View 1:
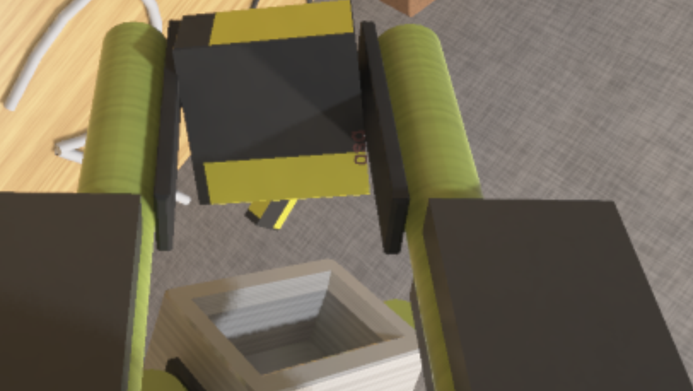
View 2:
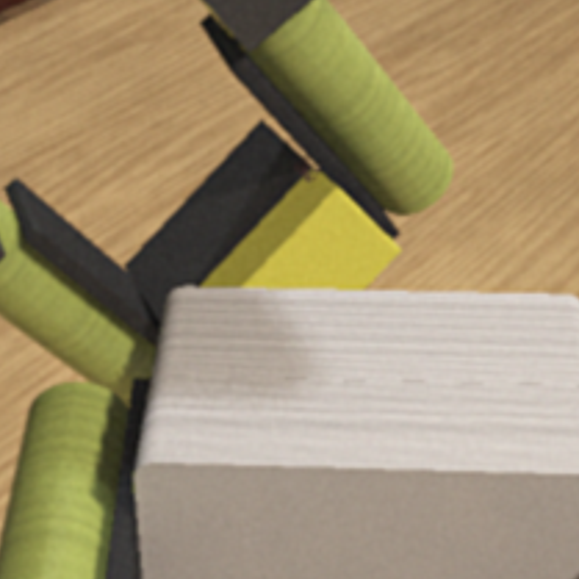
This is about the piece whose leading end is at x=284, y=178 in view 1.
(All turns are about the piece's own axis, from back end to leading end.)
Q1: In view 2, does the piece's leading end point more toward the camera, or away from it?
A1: Toward
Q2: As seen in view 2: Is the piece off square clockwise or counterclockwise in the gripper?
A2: Counterclockwise
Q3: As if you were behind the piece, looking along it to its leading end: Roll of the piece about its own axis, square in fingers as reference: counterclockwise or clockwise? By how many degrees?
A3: Clockwise, 4°
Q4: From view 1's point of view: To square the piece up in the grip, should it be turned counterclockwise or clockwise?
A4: Counterclockwise
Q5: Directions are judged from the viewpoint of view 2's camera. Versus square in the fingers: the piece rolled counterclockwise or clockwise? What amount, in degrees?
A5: Counterclockwise, 4°
